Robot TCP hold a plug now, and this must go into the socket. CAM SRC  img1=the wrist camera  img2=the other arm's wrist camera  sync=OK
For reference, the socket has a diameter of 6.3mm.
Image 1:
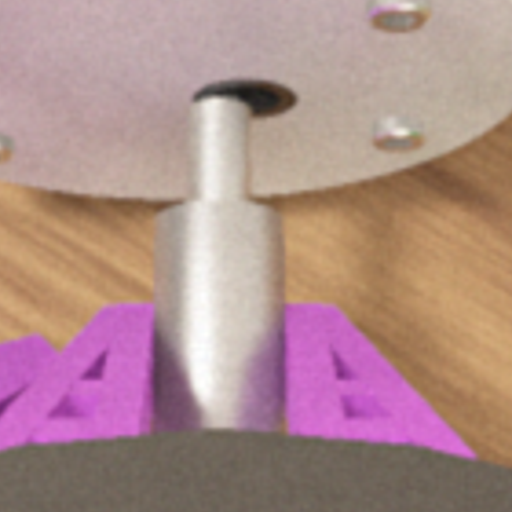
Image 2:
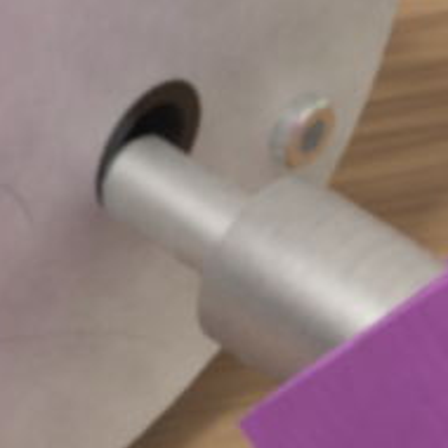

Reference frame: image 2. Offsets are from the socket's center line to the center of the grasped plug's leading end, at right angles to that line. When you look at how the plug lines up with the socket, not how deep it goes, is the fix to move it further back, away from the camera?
Yes
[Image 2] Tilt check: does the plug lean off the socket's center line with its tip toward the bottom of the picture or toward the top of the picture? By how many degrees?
0 deg
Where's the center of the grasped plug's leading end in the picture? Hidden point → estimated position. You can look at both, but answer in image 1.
(219, 102)
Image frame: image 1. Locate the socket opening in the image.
(245, 99)
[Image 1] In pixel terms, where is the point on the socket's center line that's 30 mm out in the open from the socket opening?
(247, 441)
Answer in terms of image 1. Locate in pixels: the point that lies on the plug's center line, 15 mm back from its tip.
(219, 266)
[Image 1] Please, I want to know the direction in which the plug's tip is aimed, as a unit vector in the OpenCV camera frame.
[0.00, -0.91, 0.42]
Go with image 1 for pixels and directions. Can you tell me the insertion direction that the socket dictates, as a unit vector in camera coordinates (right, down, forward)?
[0.00, -0.91, 0.42]
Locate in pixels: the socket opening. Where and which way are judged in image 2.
(148, 147)
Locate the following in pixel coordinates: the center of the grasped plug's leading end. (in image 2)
(124, 170)
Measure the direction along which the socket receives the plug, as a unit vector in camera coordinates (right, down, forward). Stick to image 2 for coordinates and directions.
[-0.73, -0.50, 0.47]
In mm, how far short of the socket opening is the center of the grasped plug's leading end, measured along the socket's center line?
0.2 mm
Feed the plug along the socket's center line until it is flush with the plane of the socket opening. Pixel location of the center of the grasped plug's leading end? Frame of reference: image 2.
(123, 169)
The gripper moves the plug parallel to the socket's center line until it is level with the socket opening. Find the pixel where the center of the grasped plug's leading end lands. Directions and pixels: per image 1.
(219, 101)
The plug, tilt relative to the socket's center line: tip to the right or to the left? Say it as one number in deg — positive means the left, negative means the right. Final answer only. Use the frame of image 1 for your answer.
0
